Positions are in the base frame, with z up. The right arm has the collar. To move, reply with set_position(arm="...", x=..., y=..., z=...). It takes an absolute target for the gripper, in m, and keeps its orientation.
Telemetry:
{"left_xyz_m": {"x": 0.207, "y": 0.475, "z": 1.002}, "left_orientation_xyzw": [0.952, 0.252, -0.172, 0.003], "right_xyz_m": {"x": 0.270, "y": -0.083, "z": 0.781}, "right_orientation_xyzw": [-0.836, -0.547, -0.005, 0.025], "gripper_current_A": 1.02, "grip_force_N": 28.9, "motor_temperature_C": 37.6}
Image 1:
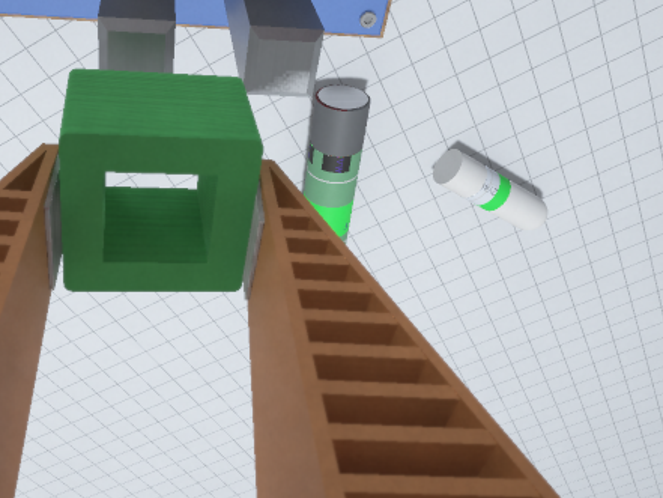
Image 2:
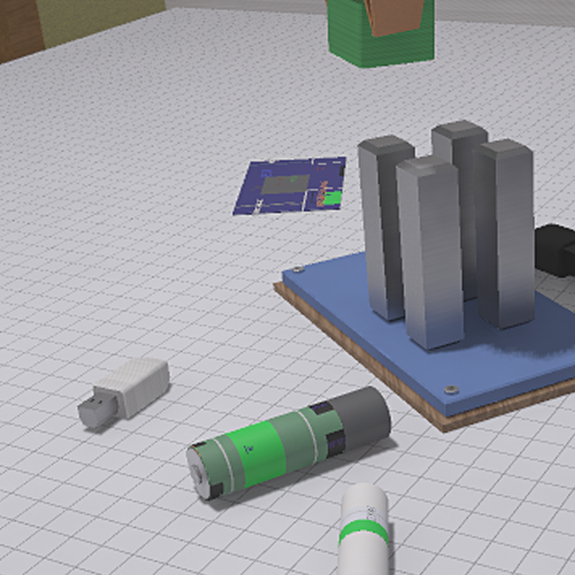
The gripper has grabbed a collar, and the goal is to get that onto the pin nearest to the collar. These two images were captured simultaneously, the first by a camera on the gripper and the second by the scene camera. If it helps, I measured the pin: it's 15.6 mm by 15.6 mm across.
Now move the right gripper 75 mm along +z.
set_position(arm="right", x=0.270, y=-0.083, z=0.856)
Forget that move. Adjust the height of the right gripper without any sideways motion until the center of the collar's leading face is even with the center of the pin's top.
set_position(arm="right", x=0.270, y=-0.083, z=0.750)
